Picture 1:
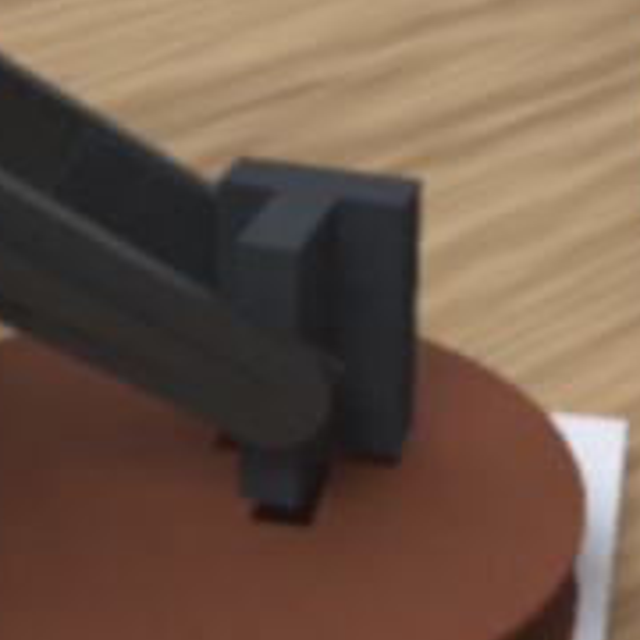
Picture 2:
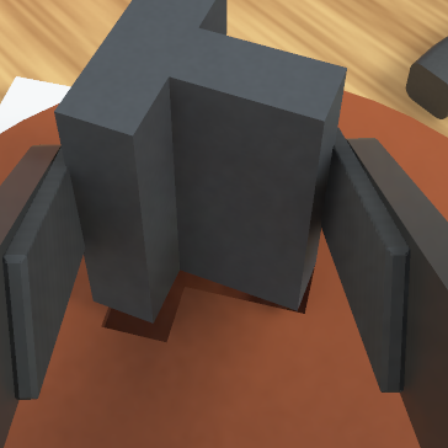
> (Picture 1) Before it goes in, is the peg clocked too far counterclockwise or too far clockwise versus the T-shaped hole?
clockwise
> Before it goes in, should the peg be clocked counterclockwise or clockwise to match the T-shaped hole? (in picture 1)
counterclockwise
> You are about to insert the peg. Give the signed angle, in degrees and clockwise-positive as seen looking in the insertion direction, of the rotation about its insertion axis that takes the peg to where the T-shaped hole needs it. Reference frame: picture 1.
-7.4°
